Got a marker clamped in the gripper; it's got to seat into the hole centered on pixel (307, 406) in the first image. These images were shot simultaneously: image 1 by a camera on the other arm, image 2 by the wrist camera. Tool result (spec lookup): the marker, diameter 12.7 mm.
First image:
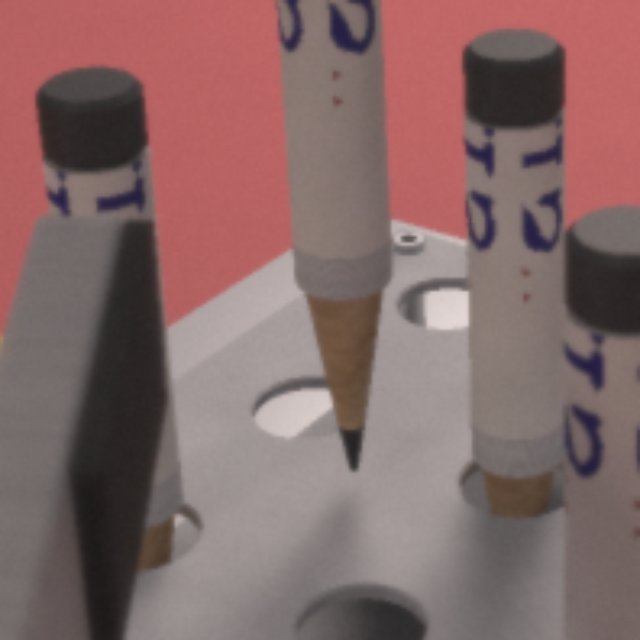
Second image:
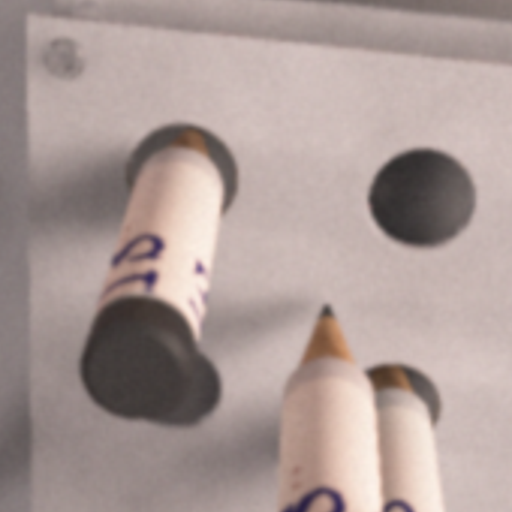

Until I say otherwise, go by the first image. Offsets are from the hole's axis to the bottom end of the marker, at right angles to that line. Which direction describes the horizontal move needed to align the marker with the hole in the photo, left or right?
Left

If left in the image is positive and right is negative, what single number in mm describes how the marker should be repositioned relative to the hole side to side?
+5.9 mm

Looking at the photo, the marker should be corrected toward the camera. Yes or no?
No
